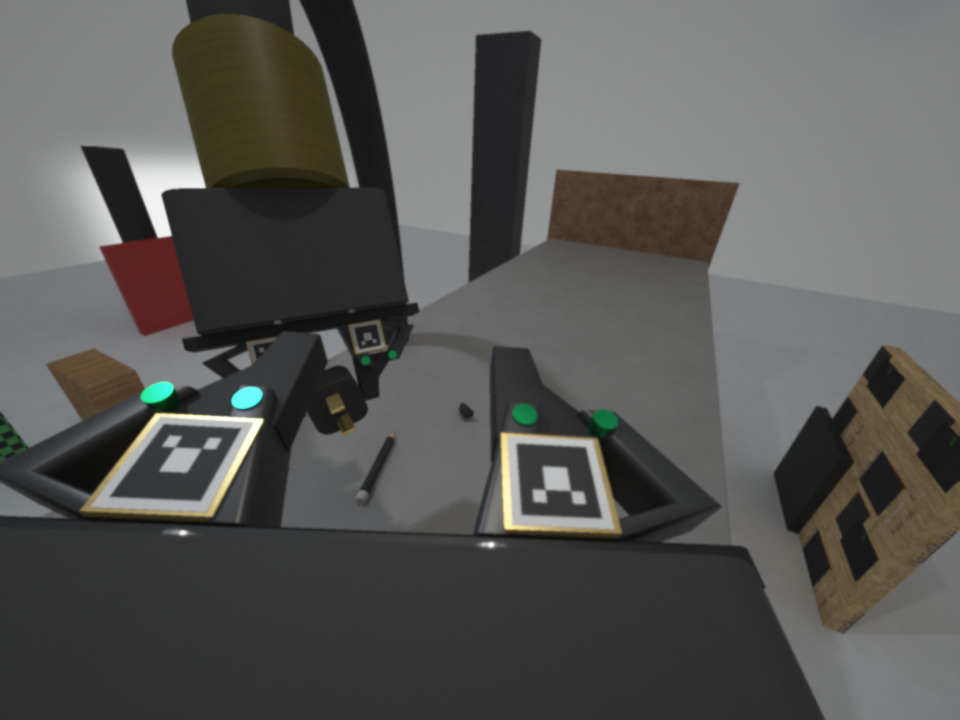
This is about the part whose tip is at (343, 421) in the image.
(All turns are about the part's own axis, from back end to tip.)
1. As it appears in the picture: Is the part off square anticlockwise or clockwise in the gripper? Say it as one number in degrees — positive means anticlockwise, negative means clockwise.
+12.6

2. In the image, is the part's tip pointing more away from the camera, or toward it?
toward

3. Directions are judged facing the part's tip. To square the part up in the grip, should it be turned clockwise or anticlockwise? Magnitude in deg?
clockwise, 12.6 degrees

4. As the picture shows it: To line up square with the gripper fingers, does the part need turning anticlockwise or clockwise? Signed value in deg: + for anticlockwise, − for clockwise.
-12.6

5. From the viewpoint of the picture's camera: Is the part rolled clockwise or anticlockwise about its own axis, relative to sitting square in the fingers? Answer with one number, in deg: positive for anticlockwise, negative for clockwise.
+12.6
